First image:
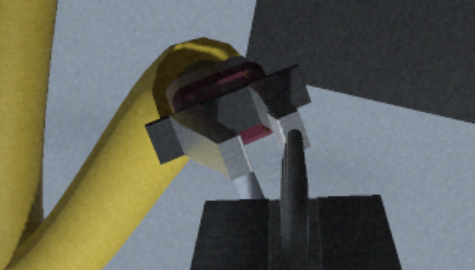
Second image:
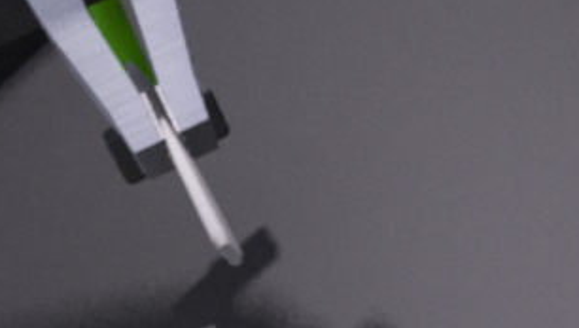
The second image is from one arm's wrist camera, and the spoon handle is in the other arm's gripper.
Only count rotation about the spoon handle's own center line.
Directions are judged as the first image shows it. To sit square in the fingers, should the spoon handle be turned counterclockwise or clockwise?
Counterclockwise
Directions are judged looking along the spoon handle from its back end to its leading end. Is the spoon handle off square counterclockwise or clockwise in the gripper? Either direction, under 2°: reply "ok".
Clockwise
